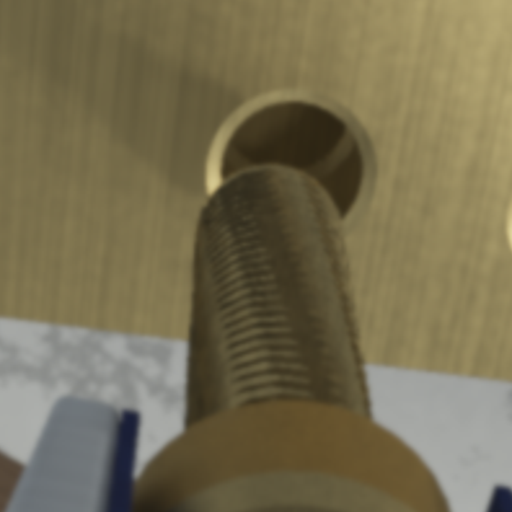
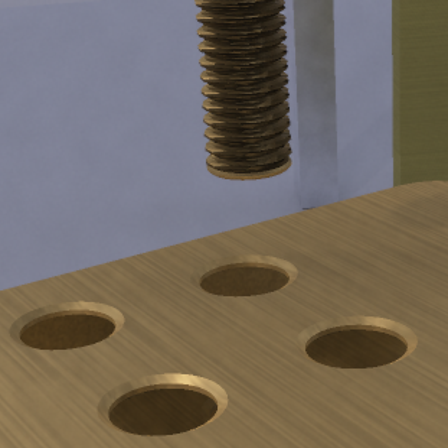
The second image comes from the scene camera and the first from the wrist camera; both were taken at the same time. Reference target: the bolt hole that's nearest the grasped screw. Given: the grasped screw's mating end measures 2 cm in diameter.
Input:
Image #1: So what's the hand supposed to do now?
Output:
Shift the grasped screw 3.8 mm right. Then slide it straight in.

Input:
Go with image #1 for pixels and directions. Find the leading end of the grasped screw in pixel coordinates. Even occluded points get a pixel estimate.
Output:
[268, 233]

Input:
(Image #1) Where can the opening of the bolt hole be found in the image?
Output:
[291, 174]

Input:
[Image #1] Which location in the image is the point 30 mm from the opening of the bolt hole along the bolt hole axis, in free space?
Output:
[298, 241]

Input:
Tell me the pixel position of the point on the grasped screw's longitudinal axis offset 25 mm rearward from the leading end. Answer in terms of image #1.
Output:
[272, 299]

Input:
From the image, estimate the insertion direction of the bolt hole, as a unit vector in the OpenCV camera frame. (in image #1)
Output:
[0.00, -0.49, 0.87]

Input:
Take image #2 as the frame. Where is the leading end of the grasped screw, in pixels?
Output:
[249, 167]

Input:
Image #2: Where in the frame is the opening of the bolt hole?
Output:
[244, 274]

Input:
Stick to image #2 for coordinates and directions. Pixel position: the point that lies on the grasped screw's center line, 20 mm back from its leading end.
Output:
[244, 79]

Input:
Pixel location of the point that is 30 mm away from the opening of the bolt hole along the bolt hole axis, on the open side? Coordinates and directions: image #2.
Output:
[236, 150]

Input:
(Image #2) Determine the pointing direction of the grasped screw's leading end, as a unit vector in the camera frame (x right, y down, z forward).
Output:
[0.06, 0.90, 0.43]

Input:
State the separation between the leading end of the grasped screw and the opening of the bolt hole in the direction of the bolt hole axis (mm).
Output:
25.0

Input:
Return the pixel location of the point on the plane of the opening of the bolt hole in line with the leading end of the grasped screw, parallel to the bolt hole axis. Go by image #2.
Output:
[255, 269]

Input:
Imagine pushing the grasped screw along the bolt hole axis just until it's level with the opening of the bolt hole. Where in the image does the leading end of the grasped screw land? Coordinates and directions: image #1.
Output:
[266, 178]
